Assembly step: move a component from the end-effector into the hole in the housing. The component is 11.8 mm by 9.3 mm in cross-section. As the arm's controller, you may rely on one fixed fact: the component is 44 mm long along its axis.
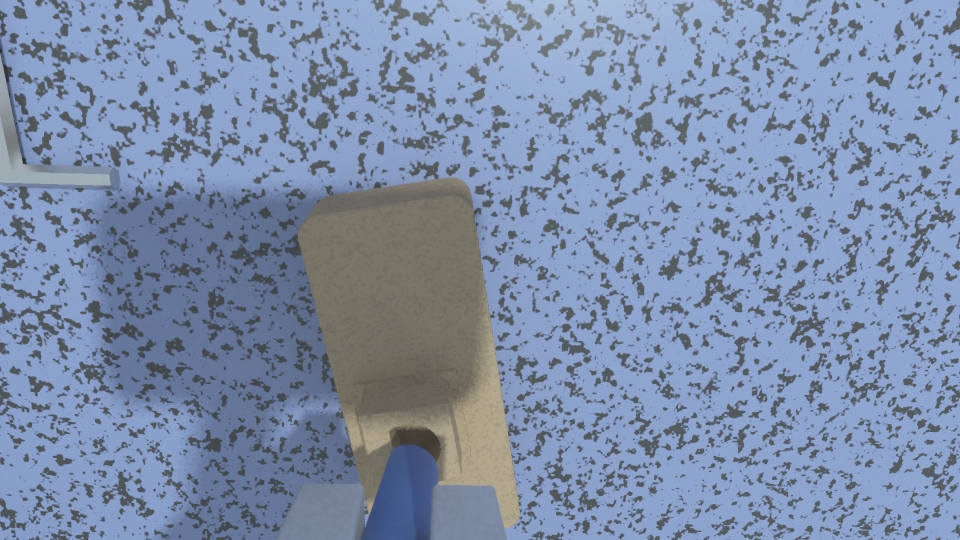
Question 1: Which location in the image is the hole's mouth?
(410, 449)
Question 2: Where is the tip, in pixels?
(408, 473)
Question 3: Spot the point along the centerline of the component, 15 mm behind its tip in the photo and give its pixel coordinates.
(401, 504)
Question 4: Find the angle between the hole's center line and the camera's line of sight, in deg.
36
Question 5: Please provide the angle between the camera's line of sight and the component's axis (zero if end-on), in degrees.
20
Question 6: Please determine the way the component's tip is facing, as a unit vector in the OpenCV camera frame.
[-0.03, -0.04, 1.00]
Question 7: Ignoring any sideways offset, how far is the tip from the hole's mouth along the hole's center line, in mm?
7.9 mm
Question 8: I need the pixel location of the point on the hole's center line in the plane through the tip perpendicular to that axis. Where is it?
(408, 473)
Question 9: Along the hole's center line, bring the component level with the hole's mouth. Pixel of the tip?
(410, 449)
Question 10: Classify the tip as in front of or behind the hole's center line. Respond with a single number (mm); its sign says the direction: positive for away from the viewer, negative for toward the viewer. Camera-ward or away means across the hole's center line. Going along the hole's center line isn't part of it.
0.0
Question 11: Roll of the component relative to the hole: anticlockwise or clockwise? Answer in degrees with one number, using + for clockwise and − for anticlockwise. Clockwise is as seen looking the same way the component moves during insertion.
+11
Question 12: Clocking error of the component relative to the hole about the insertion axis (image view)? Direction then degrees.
CW 11 deg
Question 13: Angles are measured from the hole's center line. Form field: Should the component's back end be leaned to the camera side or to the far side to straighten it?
The back end should be leaned 18° to the far side.
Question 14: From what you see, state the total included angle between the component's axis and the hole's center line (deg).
18
